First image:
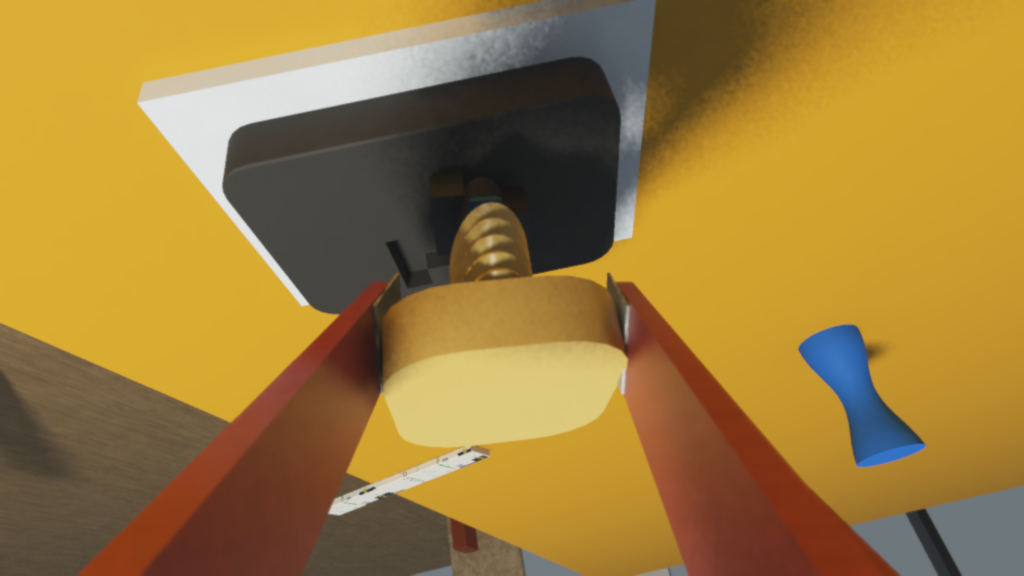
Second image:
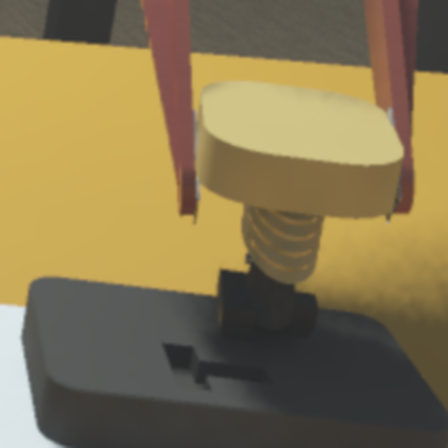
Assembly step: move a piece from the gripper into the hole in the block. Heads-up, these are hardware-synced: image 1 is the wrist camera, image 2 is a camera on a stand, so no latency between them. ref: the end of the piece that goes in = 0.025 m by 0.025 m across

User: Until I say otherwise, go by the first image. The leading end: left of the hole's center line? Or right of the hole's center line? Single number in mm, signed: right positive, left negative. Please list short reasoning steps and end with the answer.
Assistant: Leading end at (478, 197), hole at (437, 258)
Gap along the axis ≈ 2.3 mm
Pushed straight in, it lands at (477, 190)
Its miss has a component of 49.7 px right
Scale that way ≈ 3.47 px/mm
Offset = 49.7 / 3.47 = 14.3 mm
Answer: +14.3
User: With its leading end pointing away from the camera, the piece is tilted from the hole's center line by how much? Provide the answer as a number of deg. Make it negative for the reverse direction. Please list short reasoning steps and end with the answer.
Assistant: If it were straight, the piece would be seen about 48° from end-on
It's seen about 50° from end-on
Its rear end leans 50 - 48 = 2° farther from the camera, so its leading end points closer to the camera
Answer: -2
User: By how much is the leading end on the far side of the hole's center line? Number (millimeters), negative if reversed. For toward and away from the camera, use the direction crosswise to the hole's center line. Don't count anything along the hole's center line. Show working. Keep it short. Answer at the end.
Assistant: The first image: leading end at (478, 197), hole at (437, 258)
The second image: leading end at (263, 326), hole at (219, 370)
Let g be the gap along the axis, d the offset away from the first image's camera, and s the offset to the right in the first image
s ≈ 14.3 mm
In the first image it looks -15.1 mm out along the axis: 0.8 g + 0.6 d - 0.03 s = -15.1
In the second image it looks 13.9 mm out along the axis: 0.92 g - 0.39 d + 0.07 s = 13.9
Solving: g = 2.3 mm, d = -27.6 mm
Answer: -27.6
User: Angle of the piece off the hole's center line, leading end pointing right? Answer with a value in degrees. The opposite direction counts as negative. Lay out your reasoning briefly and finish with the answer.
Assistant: Leading end at (478, 197)
50 mm back along its center line: (500, 369)
If it were straight, that would be at (510, 363)
The difference has a component of 9.6 px left
At about 4.48 px/mm, that's 9.6 / 4.48 = 2.1 mm
Its rear end leans asin(2.1 / 50) = 2° that way, so its leading end points right
Answer: +2
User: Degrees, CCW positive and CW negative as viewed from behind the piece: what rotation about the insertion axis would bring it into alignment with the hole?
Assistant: 9°
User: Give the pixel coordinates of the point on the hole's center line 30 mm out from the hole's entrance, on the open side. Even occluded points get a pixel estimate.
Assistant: (448, 343)
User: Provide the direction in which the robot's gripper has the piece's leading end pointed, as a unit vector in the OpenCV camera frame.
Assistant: [-0.13, -0.85, 0.51]
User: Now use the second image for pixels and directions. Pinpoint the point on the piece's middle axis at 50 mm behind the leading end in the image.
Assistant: (293, 149)
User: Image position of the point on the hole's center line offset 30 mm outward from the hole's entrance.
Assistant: (241, 258)
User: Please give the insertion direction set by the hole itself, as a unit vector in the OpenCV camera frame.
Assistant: [-0.14, 0.96, 0.25]
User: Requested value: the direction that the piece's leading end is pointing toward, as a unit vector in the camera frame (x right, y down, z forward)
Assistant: [-0.09, 0.95, 0.30]
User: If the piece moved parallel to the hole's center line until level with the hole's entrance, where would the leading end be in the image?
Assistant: (262, 334)
